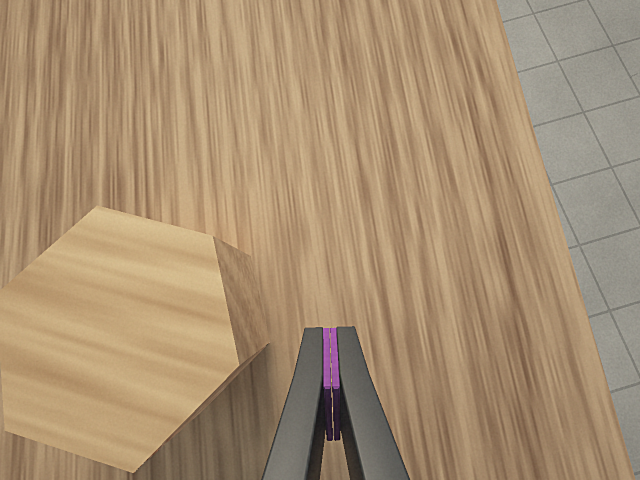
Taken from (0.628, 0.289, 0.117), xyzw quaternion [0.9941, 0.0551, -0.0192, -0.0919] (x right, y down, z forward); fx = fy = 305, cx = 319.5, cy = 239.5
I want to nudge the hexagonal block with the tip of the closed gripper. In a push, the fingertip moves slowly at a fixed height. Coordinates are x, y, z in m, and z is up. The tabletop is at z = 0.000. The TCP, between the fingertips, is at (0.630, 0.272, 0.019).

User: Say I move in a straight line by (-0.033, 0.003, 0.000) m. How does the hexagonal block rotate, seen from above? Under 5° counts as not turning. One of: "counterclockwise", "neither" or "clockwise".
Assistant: neither

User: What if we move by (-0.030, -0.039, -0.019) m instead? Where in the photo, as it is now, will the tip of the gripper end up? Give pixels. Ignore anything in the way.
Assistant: (233, 452)

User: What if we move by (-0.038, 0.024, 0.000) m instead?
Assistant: (222, 262)

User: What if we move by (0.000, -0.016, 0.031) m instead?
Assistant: (322, 471)

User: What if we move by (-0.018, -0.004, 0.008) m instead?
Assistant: (264, 367)
